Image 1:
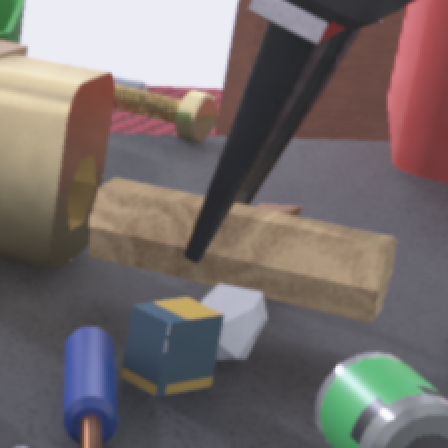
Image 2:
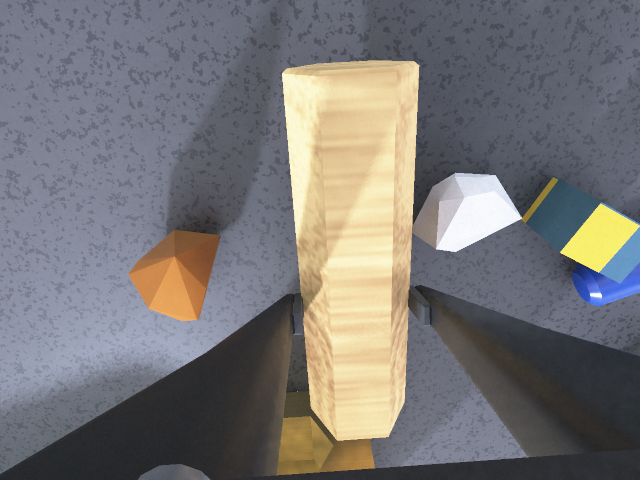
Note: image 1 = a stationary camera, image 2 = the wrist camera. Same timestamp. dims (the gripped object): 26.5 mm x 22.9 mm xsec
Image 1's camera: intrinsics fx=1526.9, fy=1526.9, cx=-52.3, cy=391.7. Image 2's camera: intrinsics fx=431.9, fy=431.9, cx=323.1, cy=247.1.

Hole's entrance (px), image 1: (81, 192)
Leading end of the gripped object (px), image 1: (100, 216)
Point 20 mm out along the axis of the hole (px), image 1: (139, 205)
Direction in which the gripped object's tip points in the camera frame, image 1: [-0.90, -0.25, 0.35]
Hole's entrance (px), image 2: (288, 448)
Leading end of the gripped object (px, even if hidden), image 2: (357, 406)
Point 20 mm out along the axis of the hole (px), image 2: (282, 398)
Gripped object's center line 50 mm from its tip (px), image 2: (354, 248)
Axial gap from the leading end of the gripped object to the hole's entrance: 14.3 mm
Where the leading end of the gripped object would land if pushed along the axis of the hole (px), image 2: (358, 442)
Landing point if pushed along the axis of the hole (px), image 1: (58, 207)
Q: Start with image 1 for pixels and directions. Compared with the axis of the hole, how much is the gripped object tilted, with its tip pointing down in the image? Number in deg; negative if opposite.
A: 0
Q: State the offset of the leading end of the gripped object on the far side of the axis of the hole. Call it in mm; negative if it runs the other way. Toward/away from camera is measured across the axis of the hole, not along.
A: -20.0
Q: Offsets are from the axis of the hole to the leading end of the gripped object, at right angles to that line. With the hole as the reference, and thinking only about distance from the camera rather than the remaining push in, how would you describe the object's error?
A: Closer to the camera than the target
